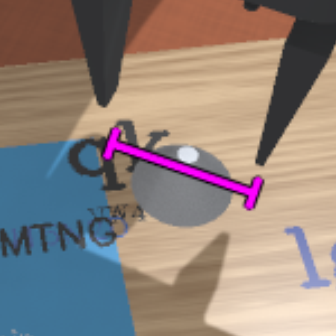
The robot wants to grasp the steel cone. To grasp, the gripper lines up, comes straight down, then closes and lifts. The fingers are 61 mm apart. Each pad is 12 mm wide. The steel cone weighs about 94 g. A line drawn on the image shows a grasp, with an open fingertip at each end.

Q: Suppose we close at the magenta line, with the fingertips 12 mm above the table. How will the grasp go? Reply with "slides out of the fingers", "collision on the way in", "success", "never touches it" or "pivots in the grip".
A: slides out of the fingers
